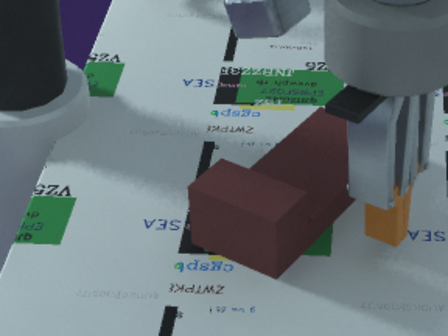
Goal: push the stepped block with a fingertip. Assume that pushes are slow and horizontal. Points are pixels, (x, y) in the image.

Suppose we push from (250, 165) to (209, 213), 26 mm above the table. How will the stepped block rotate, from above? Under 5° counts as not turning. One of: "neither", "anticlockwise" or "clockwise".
anticlockwise
